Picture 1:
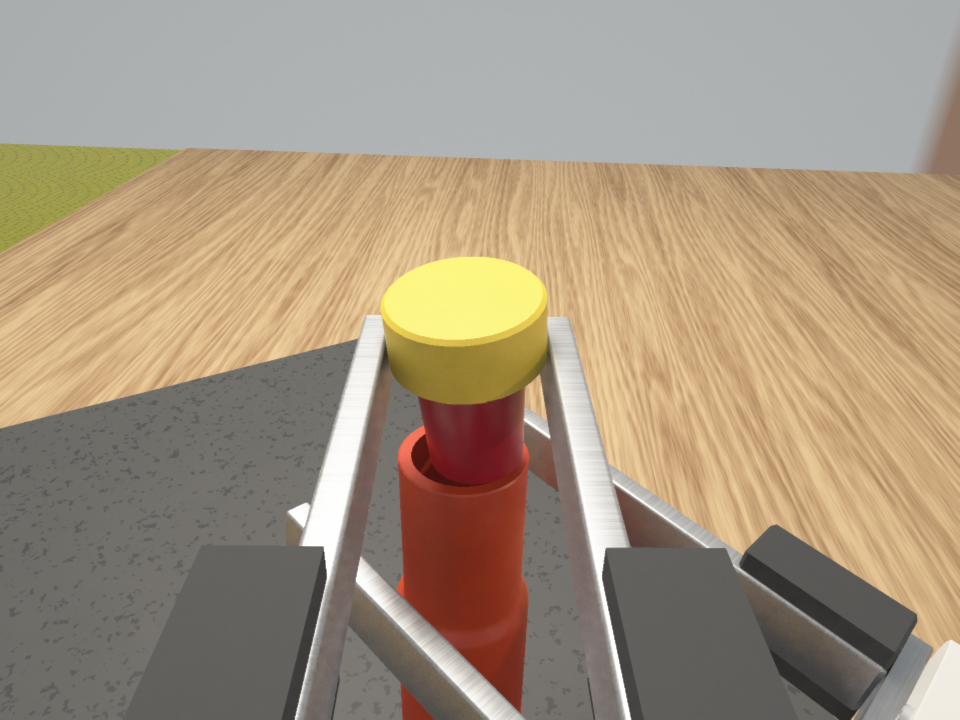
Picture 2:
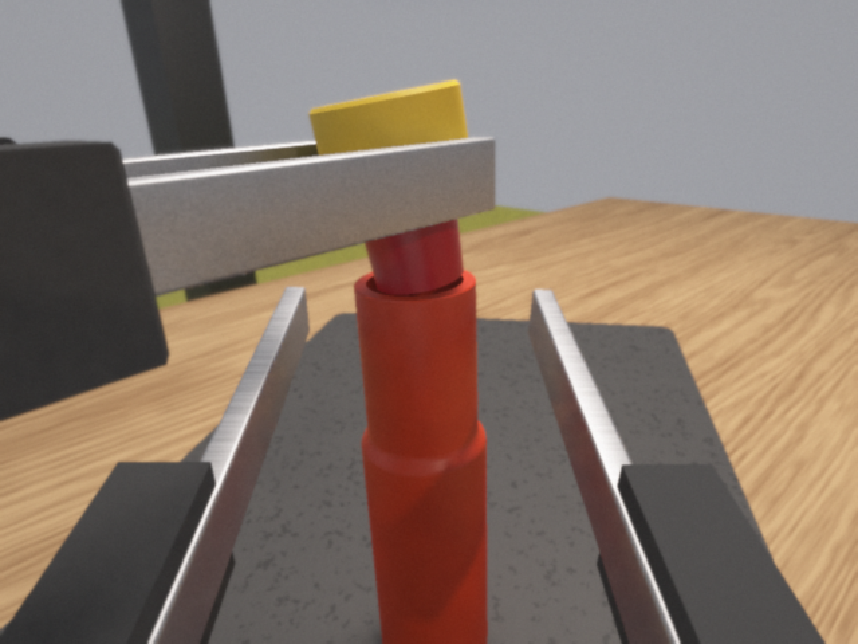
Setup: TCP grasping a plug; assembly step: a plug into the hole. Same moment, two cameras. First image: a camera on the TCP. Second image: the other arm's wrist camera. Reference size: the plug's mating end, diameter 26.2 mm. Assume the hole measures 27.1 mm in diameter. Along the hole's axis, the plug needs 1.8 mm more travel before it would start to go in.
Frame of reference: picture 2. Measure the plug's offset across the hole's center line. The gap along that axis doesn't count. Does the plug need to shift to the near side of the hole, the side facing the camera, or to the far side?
far
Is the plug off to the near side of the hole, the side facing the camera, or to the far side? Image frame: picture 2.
near
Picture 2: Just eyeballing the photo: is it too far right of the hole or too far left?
It's too far right.
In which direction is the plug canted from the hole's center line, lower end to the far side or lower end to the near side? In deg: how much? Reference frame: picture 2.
far side, 1.3°
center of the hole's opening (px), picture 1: x=463, y=453
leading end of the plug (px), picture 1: x=476, y=450
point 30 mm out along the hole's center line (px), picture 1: x=464, y=351
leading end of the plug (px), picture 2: x=420, y=277
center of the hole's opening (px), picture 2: x=414, y=280
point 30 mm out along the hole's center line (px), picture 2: x=408, y=168
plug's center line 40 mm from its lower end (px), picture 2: x=389, y=122
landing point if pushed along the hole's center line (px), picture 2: x=420, y=283
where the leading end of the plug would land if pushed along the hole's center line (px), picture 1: x=476, y=456
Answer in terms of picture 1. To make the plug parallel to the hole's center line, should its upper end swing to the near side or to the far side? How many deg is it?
far side, 6.7°
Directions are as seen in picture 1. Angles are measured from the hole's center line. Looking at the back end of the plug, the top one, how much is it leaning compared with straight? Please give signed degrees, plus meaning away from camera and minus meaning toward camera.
-6.7°
